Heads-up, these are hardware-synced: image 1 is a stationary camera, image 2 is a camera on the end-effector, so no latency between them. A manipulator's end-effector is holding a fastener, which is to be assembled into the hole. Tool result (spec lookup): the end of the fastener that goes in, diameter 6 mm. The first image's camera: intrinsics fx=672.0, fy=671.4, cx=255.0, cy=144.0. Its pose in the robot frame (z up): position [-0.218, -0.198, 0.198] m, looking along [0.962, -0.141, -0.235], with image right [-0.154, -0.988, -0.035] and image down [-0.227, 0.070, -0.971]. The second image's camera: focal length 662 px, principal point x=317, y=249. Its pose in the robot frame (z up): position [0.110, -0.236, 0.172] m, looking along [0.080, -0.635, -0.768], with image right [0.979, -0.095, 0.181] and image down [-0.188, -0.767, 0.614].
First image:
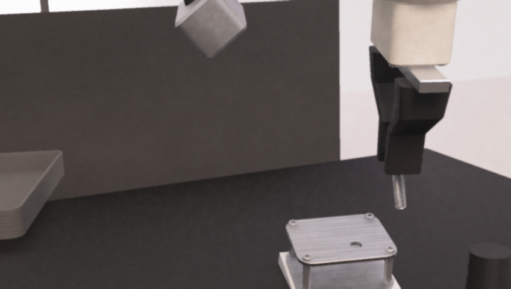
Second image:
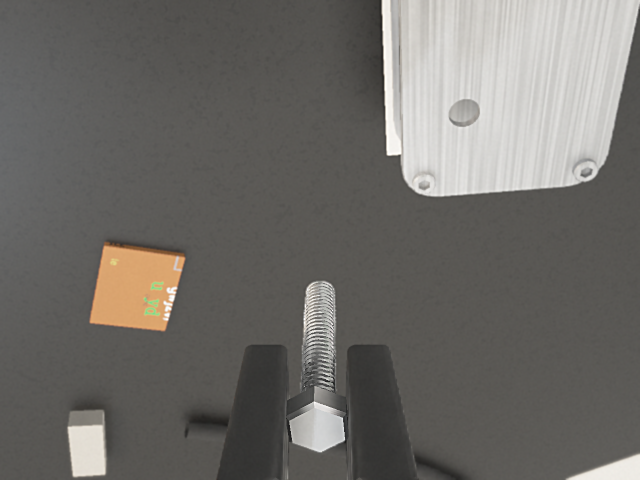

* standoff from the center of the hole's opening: 46 mm

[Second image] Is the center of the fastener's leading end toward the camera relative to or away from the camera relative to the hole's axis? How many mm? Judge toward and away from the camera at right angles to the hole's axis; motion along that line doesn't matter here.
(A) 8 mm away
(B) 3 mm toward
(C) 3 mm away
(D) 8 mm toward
A

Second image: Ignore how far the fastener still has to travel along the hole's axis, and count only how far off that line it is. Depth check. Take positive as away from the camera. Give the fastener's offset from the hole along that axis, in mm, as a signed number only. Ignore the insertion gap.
+8
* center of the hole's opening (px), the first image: x=356, y=244
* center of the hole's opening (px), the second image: x=464, y=113
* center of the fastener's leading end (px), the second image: x=320, y=292
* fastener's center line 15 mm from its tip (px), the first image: x=398, y=183
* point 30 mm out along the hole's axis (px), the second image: x=489, y=183
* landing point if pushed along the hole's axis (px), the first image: x=394, y=276
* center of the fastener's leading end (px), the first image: x=400, y=206
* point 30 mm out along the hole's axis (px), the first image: x=358, y=202
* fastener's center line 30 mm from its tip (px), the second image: x=318, y=395

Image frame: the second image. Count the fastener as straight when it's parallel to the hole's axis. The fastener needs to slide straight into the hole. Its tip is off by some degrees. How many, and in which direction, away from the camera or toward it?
9 degrees, away from the camera.

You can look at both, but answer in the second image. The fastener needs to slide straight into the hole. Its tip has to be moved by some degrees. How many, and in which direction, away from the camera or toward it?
9 degrees, toward the camera.
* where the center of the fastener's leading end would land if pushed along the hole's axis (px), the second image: x=319, y=167
